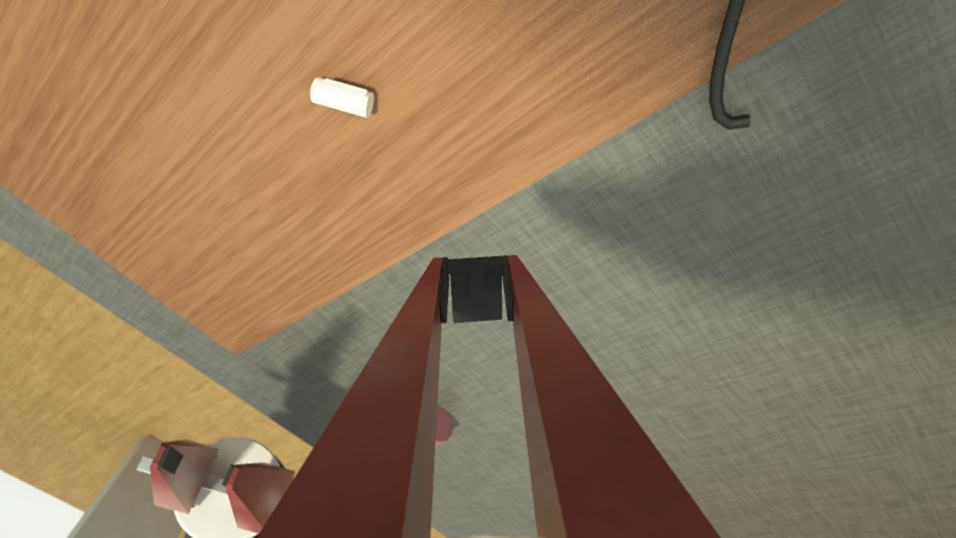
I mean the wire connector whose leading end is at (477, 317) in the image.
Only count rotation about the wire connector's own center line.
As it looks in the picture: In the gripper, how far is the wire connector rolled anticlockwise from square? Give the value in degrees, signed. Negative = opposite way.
5
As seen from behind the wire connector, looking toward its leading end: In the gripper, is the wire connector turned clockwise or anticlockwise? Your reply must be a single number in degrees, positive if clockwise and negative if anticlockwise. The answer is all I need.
-5
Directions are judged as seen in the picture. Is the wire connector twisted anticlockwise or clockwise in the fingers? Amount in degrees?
5° anticlockwise
